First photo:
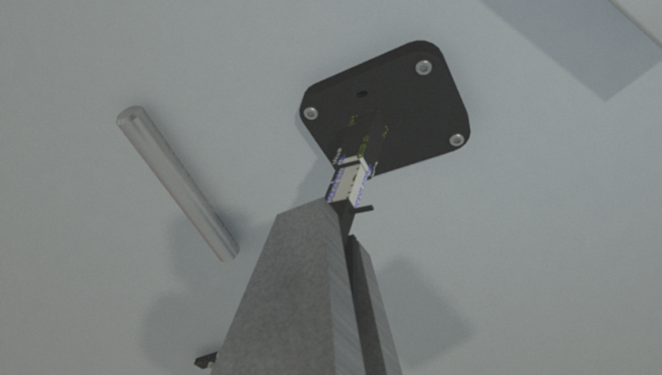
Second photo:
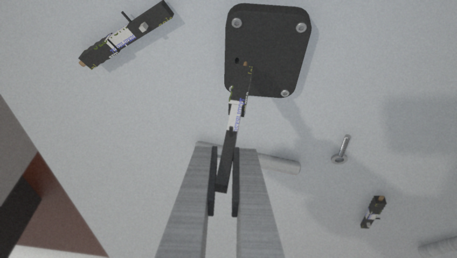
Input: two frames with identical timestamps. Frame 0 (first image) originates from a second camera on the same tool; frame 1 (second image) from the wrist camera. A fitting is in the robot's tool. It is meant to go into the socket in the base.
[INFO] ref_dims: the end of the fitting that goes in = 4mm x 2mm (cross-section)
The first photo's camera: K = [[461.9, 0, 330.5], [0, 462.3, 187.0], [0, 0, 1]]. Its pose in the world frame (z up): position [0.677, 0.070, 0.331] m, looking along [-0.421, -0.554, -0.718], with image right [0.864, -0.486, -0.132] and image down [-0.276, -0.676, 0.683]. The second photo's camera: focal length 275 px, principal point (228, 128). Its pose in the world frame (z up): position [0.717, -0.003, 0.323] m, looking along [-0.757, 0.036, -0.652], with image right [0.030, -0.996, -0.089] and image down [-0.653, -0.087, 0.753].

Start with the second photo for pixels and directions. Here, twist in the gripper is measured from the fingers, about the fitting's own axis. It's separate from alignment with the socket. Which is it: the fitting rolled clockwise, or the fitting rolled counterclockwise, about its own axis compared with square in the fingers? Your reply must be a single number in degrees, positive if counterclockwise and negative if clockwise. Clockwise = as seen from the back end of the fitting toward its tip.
0
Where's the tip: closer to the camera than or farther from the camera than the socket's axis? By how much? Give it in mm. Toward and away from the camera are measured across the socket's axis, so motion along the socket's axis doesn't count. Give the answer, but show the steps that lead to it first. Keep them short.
The second photo: tip at (245, 64), socket at (237, 61)
The first photo: tip at (373, 112), socket at (361, 94)
Let g be the gap along the axis, d the offset away from the second photo's camera, and s the offset to the right in the second photo
s ≈ 4.6 mm
In the second photo it looks 1.0 mm out along the axis: 0.58 g + 0.82 d - 0.02 s = 1.0
In the first photo it looks 4.7 mm across the axis (right is positive): -0.84 d + 0.55 s = 4.7
Solving: g = 5.5 mm, d = -2.6 mm
So: Closer, 2.6 mm
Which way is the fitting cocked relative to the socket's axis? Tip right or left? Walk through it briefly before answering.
Tip at (245, 64)
50 mm back along its center line: (229, 146)
If it were straight, that would be at (239, 139)
The difference has a component of 9.2 px left
At about 2.48 px/mm, that's 9.2 / 2.48 = 3.7 mm
Its back end leans asin(3.7 / 50) = 4° that way, so its tip points right
So: Right
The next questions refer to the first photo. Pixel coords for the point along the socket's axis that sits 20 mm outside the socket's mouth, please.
(356, 131)
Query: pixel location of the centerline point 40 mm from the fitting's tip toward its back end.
(343, 195)
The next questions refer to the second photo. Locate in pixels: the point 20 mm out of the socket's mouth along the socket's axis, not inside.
(234, 85)
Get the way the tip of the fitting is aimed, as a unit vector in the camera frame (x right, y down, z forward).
[0.17, -0.81, 0.56]
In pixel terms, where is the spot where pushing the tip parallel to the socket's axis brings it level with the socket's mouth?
(246, 57)
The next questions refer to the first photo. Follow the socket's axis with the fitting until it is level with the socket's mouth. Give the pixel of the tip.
(374, 103)
